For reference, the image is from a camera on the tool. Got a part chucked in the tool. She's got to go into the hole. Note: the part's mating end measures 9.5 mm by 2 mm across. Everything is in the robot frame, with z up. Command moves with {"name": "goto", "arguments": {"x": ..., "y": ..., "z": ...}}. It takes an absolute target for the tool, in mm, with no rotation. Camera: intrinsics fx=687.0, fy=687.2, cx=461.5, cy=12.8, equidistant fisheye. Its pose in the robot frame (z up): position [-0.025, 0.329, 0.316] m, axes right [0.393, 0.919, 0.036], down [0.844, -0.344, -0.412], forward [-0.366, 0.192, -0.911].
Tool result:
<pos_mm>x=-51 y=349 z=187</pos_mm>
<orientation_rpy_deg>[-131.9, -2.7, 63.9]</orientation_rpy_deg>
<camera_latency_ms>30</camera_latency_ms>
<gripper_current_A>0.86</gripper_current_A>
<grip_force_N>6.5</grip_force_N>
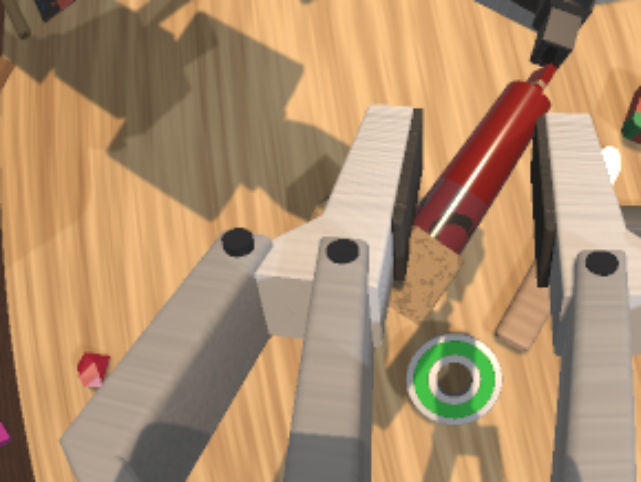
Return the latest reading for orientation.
[-131.9, -2.7, 63.9]

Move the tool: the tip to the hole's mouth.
{"name": "goto", "arguments": {"x": -53, "y": 351, "z": 186}}

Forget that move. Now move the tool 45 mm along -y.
{"name": "goto", "arguments": {"x": -51, "y": 304, "z": 187}}
